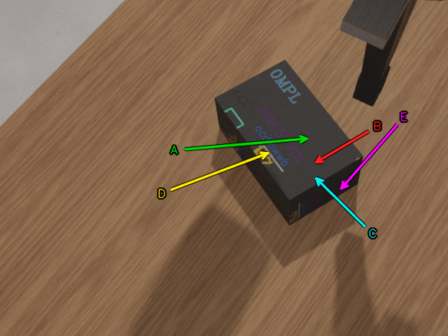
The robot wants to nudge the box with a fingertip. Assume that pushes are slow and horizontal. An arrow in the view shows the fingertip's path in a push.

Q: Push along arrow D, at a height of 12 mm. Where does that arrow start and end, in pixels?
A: From (171, 189) to (267, 153)

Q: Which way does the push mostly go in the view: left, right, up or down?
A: right

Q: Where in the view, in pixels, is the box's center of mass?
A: (287, 141)

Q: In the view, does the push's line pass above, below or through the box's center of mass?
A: Through it

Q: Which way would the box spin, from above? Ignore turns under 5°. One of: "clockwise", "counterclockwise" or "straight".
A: straight
